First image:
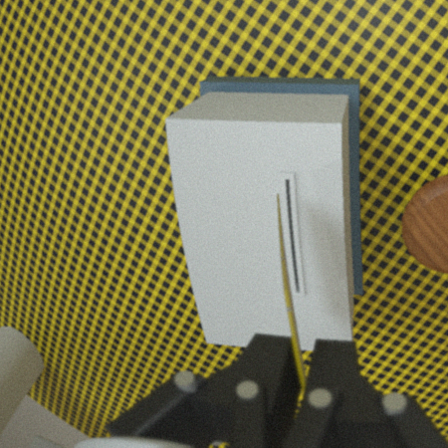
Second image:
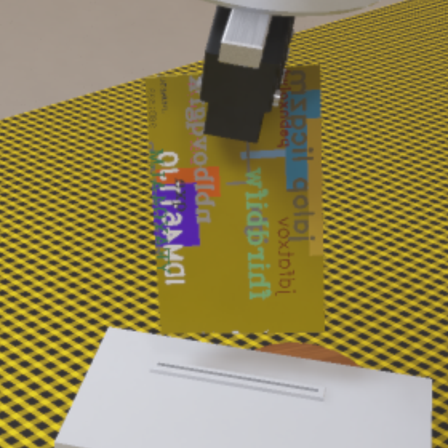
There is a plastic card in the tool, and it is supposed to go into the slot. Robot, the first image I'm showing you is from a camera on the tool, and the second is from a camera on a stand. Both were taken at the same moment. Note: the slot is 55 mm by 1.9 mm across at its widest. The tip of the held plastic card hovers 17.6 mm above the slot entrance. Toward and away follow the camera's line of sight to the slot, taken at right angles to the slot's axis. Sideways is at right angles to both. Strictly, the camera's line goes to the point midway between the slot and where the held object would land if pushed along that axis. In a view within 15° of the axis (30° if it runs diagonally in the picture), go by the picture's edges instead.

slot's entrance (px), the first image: (292, 239)
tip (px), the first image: (285, 260)
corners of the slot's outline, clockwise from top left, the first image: (285, 180), (289, 180), (300, 291), (296, 291)
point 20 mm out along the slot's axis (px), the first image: (284, 264)
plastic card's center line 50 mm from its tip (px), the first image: (293, 322)
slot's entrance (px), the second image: (236, 377)
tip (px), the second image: (241, 333)
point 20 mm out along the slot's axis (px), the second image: (243, 327)
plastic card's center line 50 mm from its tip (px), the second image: (235, 185)
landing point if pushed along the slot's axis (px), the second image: (235, 376)
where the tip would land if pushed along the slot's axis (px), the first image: (292, 238)

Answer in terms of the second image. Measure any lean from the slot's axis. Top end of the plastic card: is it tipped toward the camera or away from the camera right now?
away

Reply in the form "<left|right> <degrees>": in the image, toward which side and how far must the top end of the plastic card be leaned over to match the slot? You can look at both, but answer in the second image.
right 9

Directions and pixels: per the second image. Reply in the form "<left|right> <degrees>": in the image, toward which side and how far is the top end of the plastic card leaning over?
left 9

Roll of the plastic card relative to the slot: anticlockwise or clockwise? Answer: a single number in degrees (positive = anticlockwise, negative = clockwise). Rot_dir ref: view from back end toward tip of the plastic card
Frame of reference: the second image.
2

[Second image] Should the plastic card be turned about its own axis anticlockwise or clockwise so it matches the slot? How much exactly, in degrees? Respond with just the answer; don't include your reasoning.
clockwise, 2 deg
